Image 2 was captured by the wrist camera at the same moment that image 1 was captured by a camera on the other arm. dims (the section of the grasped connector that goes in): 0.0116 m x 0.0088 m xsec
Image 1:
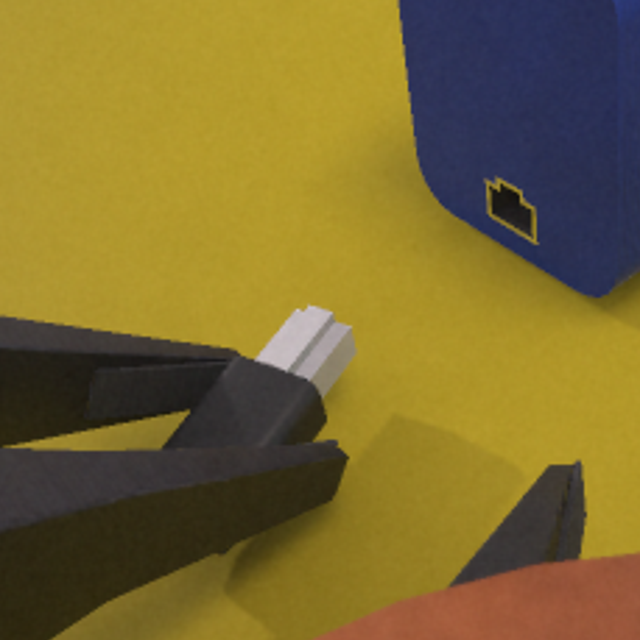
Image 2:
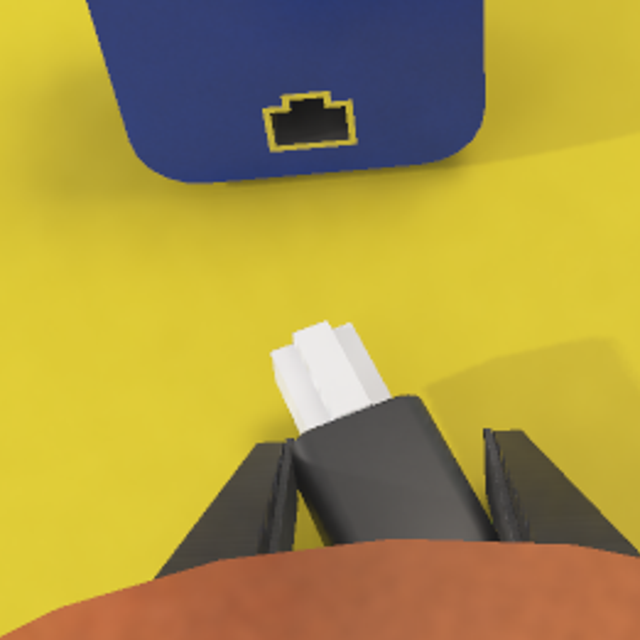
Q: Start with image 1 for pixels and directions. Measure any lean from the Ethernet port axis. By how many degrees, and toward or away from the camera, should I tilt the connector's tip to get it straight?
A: 14 degrees, toward the camera.
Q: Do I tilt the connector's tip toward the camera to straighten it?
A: Yes.
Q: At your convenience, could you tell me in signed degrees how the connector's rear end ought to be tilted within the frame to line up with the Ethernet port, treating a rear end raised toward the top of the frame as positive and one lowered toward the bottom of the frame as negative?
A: +16°
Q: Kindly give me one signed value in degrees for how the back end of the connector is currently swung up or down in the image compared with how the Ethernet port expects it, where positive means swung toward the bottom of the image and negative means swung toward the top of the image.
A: +16°
